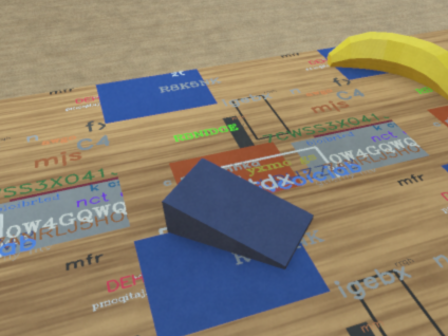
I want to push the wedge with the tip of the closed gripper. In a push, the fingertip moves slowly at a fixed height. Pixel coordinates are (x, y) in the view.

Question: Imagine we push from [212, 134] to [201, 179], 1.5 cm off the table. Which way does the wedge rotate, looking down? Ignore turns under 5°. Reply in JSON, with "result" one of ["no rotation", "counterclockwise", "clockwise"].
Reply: {"result": "counterclockwise"}
